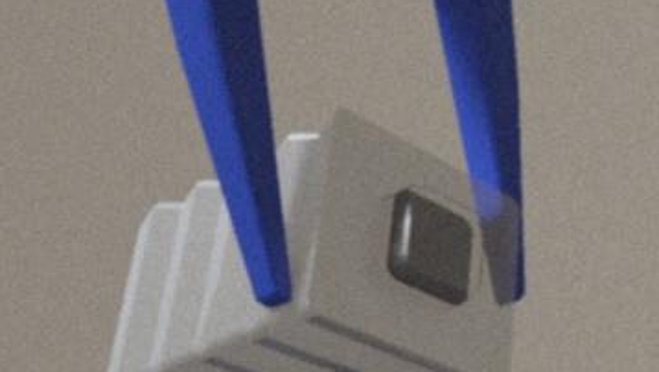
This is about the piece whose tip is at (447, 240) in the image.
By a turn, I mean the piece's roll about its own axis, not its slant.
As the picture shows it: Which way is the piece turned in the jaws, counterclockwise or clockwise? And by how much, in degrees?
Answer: clockwise, 20 degrees
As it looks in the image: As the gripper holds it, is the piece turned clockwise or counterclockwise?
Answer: clockwise
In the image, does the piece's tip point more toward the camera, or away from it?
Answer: toward
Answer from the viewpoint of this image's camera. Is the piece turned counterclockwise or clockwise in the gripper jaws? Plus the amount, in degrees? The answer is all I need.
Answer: clockwise, 20 degrees
